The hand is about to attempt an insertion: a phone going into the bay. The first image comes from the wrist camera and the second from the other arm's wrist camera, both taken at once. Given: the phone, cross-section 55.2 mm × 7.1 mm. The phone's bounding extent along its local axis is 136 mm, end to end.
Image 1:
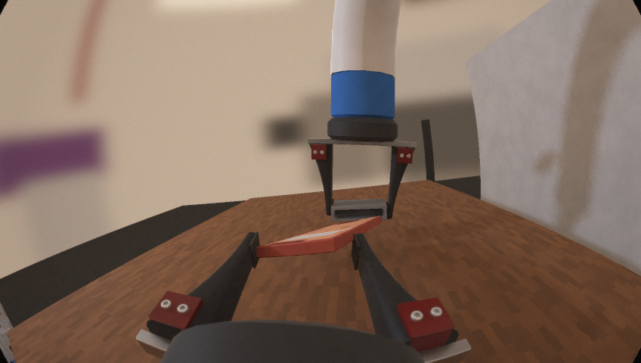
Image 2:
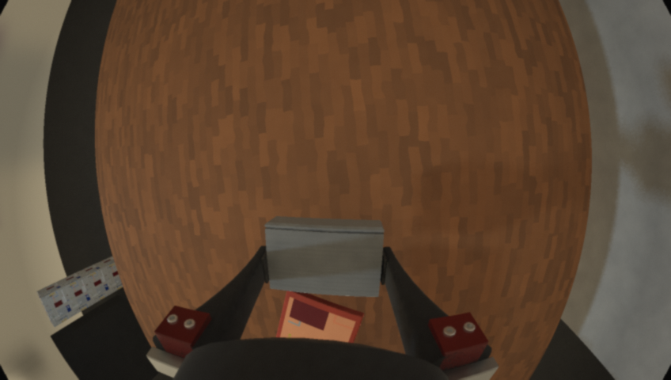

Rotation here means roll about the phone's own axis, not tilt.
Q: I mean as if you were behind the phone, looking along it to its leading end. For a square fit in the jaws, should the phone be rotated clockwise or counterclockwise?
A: clockwise

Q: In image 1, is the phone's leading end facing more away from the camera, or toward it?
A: away
